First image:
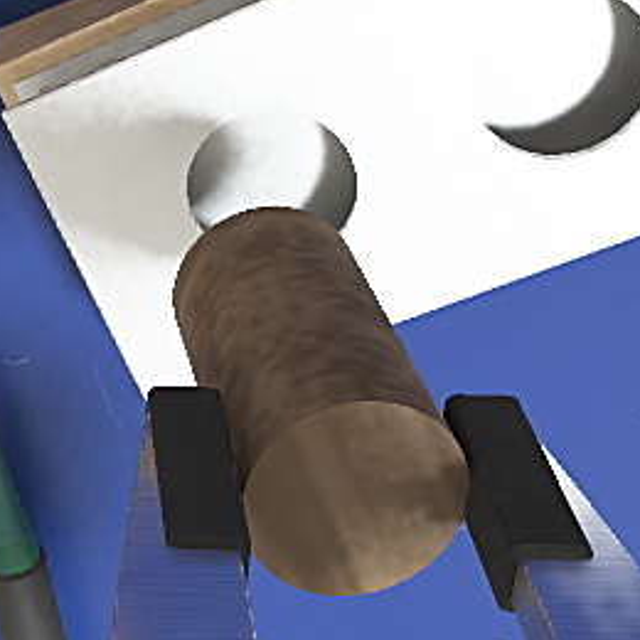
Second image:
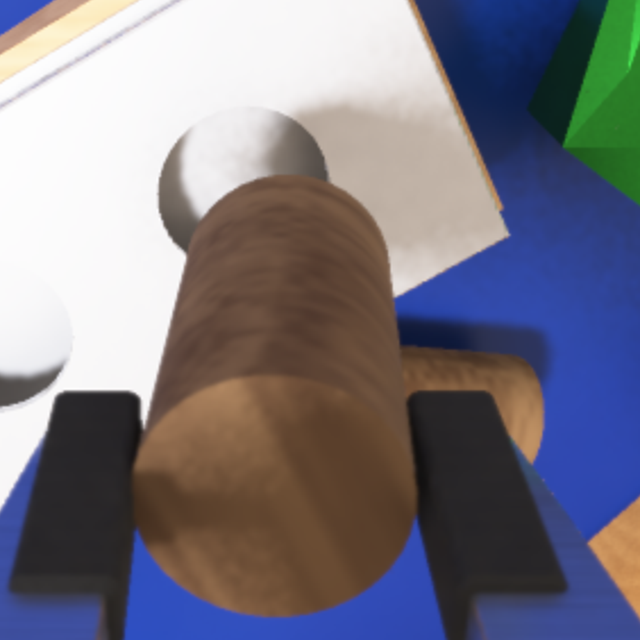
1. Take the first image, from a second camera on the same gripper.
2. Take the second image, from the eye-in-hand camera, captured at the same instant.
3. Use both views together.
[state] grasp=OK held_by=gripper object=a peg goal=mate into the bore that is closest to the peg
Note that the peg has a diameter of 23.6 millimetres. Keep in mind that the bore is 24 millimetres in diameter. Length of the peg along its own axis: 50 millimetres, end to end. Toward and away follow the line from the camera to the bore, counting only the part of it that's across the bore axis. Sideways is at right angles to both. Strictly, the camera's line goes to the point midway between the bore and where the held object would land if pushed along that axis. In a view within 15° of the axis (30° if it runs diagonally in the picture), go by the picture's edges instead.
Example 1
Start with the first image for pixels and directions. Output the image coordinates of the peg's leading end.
[265, 292]
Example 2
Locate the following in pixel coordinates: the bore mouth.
[271, 190]
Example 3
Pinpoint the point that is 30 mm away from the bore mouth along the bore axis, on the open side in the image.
[268, 279]
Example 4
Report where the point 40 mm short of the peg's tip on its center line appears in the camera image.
[335, 454]
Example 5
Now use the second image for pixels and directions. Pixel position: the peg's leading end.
[287, 274]
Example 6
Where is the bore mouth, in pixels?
[244, 193]
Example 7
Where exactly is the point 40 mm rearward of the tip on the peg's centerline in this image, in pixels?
[276, 445]
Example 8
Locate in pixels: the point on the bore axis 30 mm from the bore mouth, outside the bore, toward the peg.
[282, 277]
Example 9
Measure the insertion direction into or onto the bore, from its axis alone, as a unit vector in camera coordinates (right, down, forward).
[-0.13, -0.52, 0.85]
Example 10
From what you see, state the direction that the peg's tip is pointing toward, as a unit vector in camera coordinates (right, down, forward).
[0.07, -0.52, 0.85]
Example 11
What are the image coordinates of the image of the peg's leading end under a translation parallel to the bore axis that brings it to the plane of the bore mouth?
[246, 185]
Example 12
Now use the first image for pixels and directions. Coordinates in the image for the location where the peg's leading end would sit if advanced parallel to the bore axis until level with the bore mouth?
[268, 197]
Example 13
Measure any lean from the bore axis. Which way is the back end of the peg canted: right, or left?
It's canted right.
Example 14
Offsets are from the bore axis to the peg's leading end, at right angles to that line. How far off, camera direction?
1.1 mm too far from the camera.
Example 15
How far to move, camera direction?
1.1 mm toward the camera.
